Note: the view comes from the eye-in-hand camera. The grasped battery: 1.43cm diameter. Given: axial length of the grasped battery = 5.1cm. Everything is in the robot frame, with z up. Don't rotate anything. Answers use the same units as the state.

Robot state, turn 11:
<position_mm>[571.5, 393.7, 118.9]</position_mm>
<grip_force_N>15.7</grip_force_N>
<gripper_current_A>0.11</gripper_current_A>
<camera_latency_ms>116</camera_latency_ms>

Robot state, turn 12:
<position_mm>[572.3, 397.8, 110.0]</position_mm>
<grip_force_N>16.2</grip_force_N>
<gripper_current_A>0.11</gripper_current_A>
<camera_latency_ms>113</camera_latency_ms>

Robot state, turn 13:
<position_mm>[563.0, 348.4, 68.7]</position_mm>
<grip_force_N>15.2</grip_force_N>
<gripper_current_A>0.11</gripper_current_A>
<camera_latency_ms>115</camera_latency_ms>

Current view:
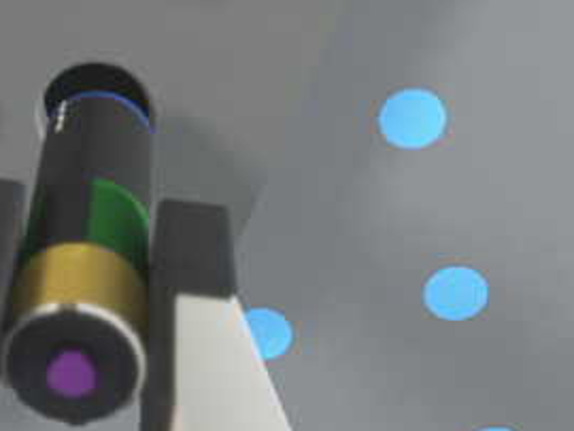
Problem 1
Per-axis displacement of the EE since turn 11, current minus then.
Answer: [-8.5, -45.3, -50.2]
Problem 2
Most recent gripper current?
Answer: 0.11 A
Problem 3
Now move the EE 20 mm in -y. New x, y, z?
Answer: [563.0, 328.4, 68.7]
